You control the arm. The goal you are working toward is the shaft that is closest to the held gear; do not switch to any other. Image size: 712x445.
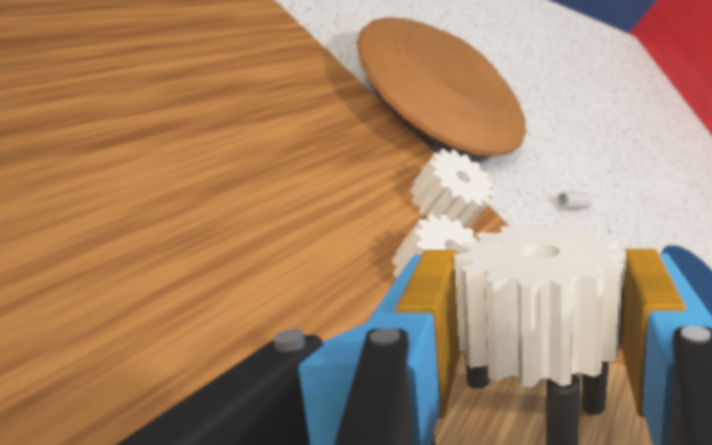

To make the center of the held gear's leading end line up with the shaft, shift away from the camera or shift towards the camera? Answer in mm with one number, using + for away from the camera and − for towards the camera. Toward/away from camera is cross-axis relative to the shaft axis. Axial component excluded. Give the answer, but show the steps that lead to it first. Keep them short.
Leading end at [540, 340], shaft at [563, 379]
Gap along the axis ≈ 10.3 mm
Pushed straight on, it lands at [540, 374]
Its miss has a component of 4.7 px away from the camera
Scale that way ≈ 2.89 px/mm
Offset = 4.7 / 2.89 = 1.6 mm
Answer: -1.6
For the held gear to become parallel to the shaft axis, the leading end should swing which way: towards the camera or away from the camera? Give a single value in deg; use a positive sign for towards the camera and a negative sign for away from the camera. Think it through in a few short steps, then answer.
If it were straight, the held gear would be seen about 51° from end-on
It's seen about 60° from end-on
Its back end leans 60 - 51 = 9° away from the camera, so its leading end points towards the camera
Answer: -9
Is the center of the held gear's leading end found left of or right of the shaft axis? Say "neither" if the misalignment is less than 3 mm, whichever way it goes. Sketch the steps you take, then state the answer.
Leading end at [540, 340], shaft at [563, 379]
Gap along the axis ≈ 10.3 mm
Pushed straight on, it lands at [540, 374]
Its miss has a component of 22.8 px left
Scale that way ≈ 4.17 px/mm
Offset = 22.8 / 4.17 = 5.5 mm
Answer: left
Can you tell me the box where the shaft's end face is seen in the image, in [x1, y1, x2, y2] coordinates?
[549, 369, 577, 389]
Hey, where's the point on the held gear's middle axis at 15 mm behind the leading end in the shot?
[540, 281]
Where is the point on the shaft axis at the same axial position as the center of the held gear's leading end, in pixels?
[564, 345]
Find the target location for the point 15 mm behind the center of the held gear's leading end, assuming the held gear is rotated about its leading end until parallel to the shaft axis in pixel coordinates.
[540, 286]
